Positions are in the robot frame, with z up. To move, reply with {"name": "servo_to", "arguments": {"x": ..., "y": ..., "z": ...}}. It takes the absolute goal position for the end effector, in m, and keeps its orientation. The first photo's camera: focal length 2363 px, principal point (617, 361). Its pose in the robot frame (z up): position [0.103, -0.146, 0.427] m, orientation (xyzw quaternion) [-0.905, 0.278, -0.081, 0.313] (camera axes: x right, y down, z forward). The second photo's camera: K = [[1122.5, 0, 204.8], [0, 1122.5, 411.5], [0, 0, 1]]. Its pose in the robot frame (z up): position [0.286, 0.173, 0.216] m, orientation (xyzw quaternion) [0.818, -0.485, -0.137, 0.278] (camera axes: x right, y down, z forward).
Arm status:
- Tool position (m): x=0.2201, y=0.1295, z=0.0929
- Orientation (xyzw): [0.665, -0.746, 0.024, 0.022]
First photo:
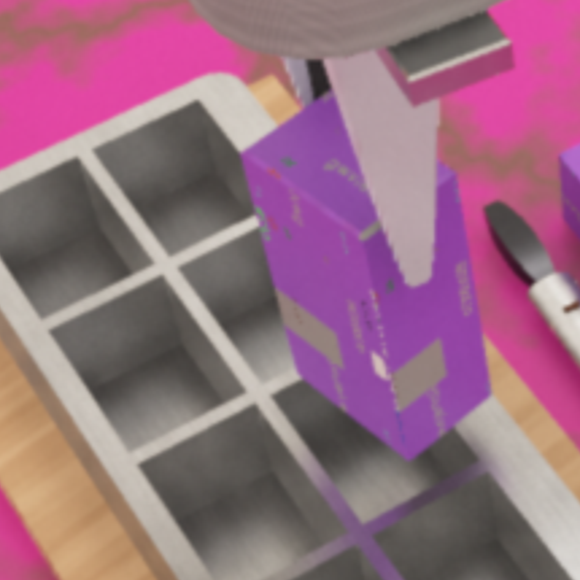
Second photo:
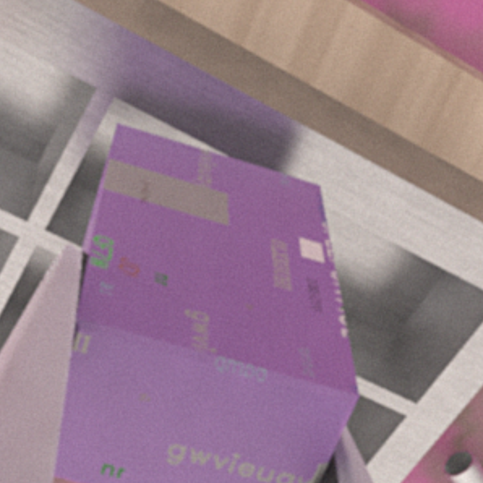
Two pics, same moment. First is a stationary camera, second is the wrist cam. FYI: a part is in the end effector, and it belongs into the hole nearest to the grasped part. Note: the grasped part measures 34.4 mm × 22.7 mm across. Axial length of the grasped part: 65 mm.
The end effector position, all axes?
x=0.2201, y=0.1295, z=0.0929
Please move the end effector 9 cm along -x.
{"name": "servo_to", "arguments": {"x": 0.1301, "y": 0.1295, "z": 0.0929}}
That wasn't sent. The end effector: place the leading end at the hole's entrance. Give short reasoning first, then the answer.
Now at x=0.2201, y=0.1295, z=0.0929
Move by x=-0.0059, y=0.0004, z=-0.0098
x: 0.2201 - 0.0059 = 0.2142
y: 0.1295 + 0.0004 = 0.1299
z: 0.0929 - 0.0098 = 0.0831
So: {"name": "servo_to", "arguments": {"x": 0.2142, "y": 0.1299, "z": 0.0831}}
